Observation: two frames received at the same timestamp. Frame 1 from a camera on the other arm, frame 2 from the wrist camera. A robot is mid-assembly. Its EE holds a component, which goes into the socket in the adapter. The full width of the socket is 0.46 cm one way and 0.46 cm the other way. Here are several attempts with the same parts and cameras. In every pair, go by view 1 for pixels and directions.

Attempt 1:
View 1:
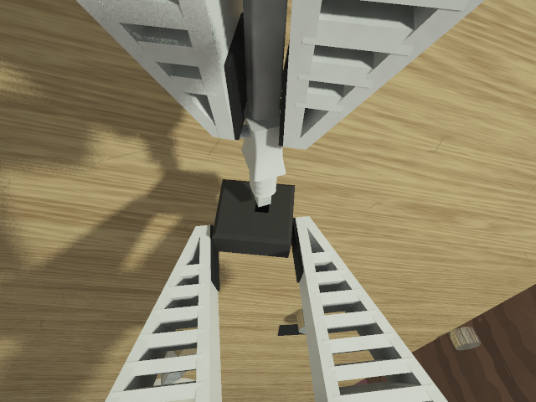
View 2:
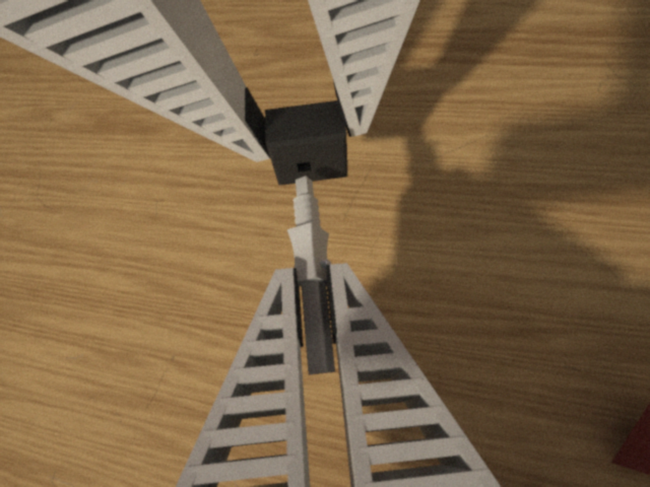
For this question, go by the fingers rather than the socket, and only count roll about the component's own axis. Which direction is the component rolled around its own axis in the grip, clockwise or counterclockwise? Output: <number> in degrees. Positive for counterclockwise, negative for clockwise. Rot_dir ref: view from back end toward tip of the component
+28.1
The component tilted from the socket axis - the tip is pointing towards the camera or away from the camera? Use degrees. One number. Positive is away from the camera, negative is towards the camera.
-7.8
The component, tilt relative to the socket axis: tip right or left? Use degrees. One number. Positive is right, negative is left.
-1.2
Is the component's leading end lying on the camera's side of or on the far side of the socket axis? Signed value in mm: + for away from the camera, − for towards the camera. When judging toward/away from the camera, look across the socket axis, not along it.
-1.2
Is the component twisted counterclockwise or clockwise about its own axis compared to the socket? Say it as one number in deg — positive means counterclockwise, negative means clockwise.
+24.1

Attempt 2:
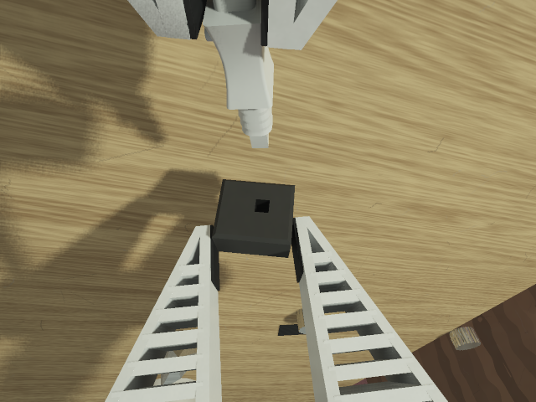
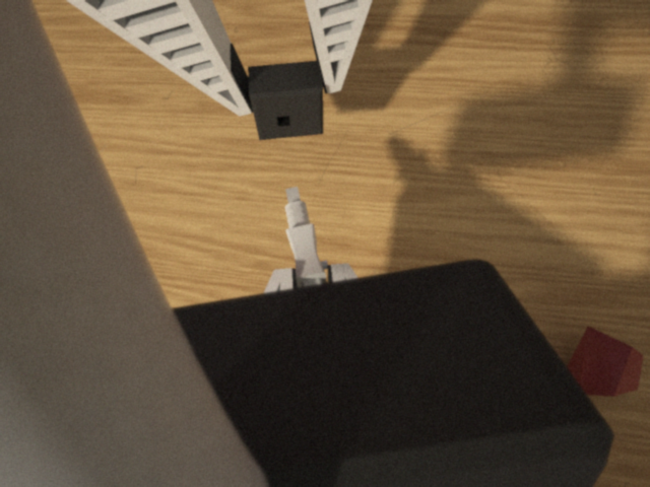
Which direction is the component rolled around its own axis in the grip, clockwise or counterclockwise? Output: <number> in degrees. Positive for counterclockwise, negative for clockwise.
+3.7
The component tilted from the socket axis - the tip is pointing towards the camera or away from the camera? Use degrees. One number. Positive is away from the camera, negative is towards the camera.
+0.7
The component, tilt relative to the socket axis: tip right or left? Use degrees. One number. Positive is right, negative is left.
+4.9
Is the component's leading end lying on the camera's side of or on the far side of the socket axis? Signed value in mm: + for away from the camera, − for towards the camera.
+3.6
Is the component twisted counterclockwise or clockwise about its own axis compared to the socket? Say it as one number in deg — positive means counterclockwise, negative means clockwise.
+3.6

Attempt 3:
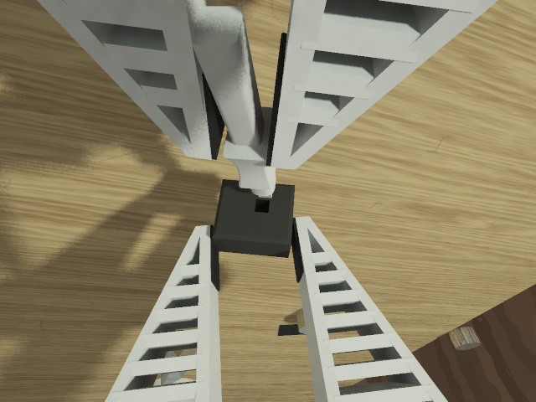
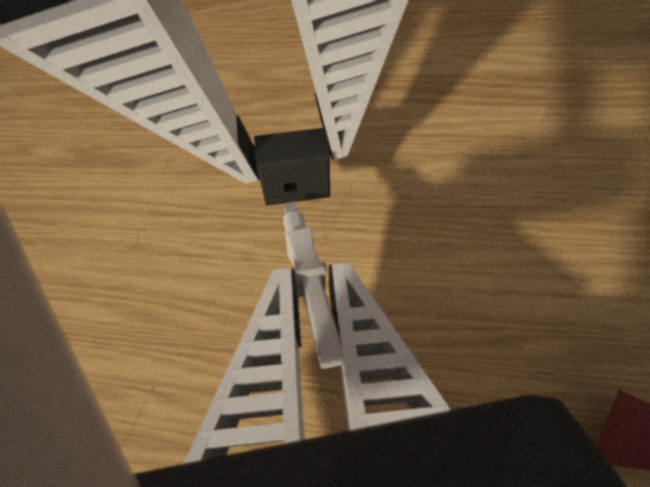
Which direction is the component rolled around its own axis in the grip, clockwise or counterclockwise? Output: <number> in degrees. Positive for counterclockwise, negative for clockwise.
-0.7
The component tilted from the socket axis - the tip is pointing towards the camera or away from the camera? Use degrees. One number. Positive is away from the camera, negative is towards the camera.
+7.9
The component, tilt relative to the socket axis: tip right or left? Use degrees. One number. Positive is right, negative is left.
+5.9
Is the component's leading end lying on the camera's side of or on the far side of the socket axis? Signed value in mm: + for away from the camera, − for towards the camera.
+1.0
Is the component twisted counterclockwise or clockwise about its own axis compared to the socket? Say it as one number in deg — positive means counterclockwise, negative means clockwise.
-1.8

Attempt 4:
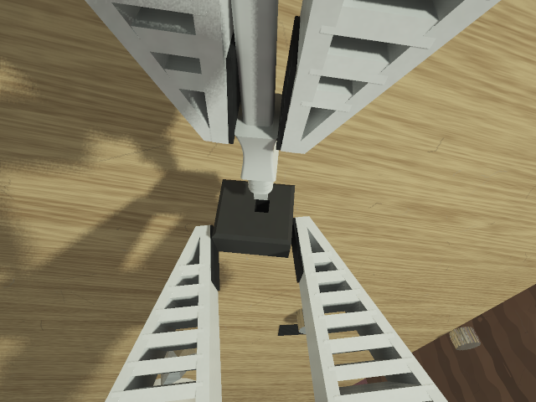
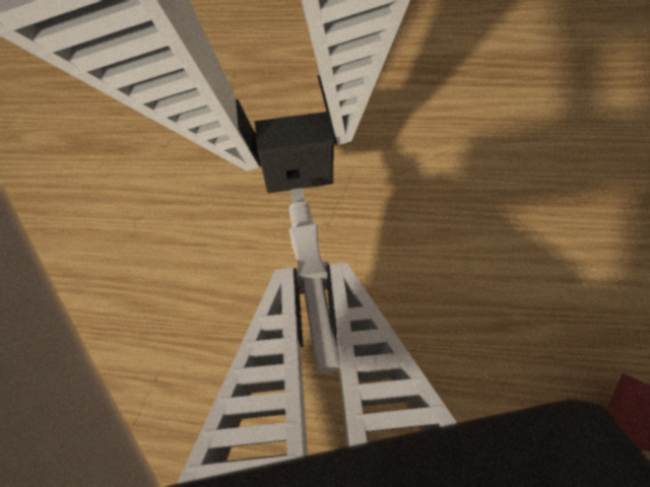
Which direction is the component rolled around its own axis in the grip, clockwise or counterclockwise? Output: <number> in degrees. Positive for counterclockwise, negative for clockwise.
+0.1
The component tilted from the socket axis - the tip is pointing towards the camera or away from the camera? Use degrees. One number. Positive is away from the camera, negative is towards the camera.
-0.1
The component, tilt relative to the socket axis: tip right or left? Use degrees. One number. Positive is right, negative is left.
-0.1
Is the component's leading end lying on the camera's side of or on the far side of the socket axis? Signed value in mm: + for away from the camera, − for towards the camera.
0.0
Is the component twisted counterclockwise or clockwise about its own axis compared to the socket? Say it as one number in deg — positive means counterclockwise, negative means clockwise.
0.0

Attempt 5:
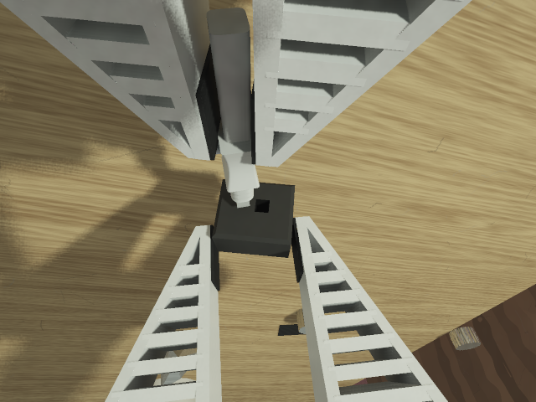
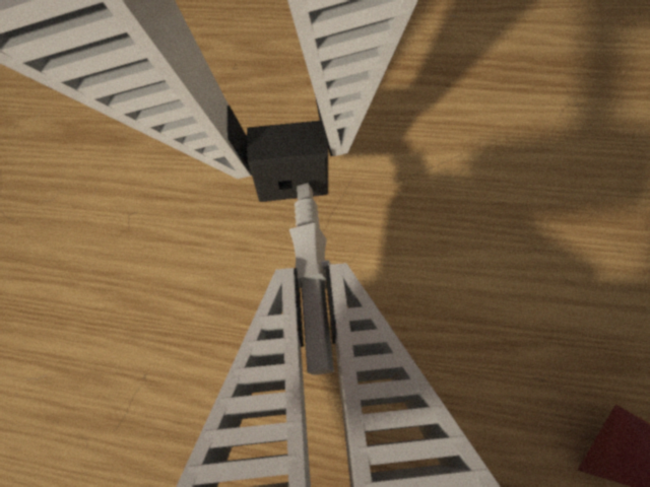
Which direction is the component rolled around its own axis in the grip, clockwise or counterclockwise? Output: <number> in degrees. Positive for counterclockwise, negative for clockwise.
+17.2
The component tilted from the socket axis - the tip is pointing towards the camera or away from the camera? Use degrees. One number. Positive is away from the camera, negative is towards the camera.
-0.5
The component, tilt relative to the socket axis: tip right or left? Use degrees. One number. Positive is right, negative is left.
-2.0
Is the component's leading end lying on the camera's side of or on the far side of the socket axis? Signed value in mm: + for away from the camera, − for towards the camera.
+1.1
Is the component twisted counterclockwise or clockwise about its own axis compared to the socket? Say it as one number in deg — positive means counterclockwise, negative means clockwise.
+17.2

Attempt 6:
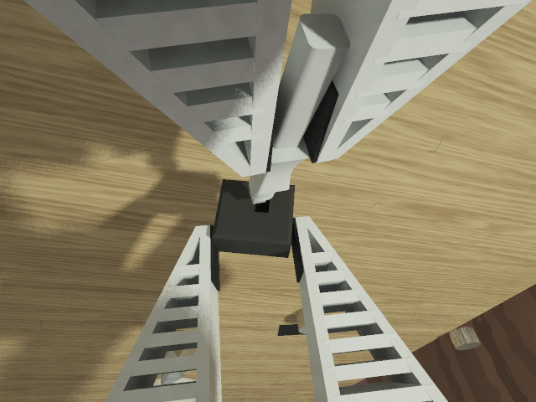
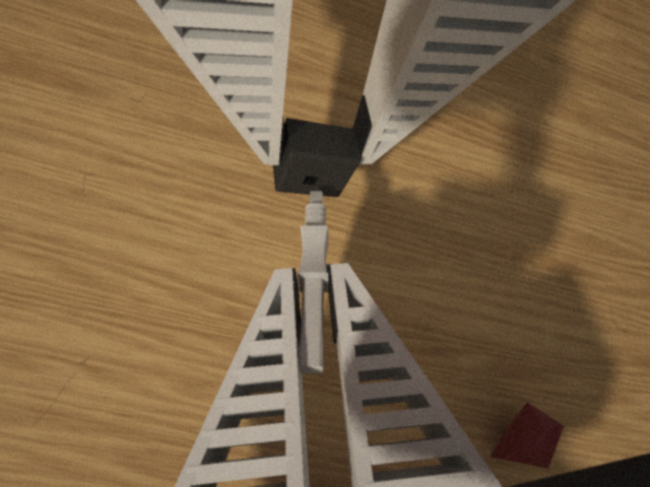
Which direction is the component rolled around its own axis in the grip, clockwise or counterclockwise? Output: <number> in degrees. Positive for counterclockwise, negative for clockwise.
-0.2
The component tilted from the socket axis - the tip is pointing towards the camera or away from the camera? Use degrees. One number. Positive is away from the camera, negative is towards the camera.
+5.5
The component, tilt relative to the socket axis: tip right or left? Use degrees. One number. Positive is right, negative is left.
-9.9
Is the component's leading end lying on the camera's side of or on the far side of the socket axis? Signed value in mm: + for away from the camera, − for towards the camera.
+0.1
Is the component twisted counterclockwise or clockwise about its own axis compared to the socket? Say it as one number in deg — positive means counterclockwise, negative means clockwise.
+19.8
